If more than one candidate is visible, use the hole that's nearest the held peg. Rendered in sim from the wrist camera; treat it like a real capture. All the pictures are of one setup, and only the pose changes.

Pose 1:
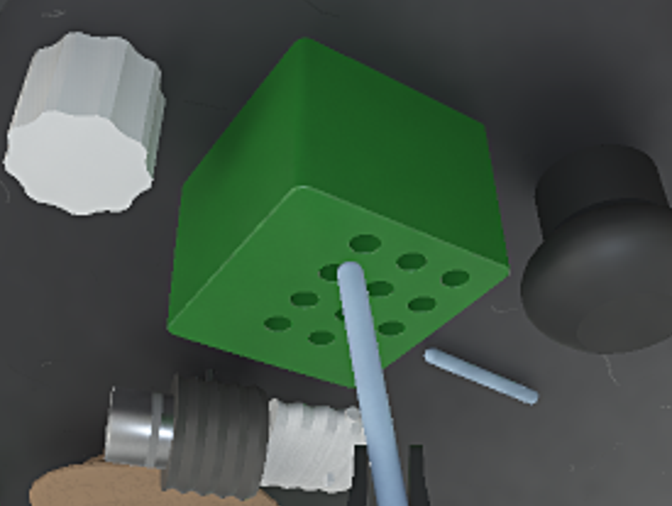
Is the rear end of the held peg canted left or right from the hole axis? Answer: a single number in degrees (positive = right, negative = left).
7
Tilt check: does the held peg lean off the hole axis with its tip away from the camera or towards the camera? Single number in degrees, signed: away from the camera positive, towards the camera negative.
-1
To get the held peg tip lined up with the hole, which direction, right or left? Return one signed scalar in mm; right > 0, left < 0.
3
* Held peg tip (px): (348, 263)
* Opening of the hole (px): (365, 244)
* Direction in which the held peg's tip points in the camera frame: [-0.17, -0.77, 0.62]

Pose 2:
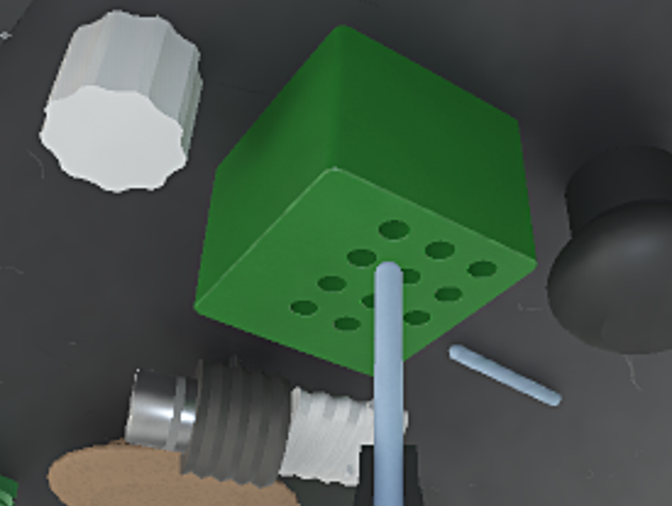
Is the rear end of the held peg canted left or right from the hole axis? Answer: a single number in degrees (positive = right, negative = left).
0
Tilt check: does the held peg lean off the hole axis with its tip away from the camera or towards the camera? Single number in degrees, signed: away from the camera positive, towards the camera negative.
0
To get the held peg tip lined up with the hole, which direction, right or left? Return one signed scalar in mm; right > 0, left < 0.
1
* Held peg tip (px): (388, 263)
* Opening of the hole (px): (394, 230)
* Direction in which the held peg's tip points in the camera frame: [0.00, -0.76, 0.65]

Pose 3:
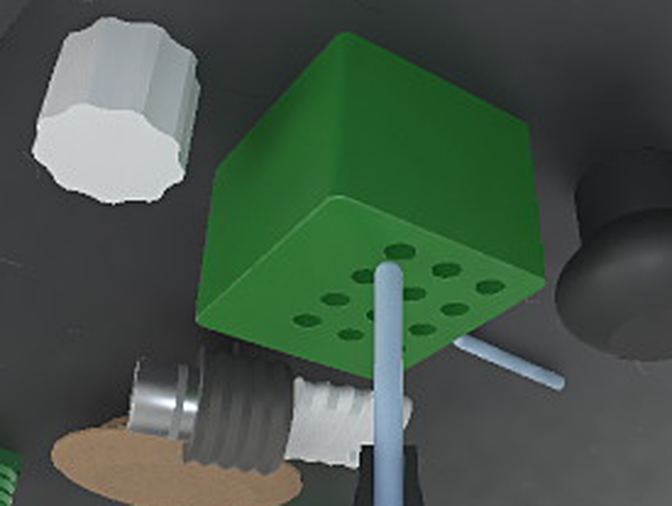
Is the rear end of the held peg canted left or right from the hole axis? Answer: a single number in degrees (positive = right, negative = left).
0
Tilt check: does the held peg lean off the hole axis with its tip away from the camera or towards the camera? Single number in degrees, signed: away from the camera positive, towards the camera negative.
4
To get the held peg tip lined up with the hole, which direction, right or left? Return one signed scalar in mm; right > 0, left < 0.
2
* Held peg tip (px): (388, 263)
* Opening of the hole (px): (400, 252)
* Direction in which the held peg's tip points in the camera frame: [0.00, -0.76, 0.65]
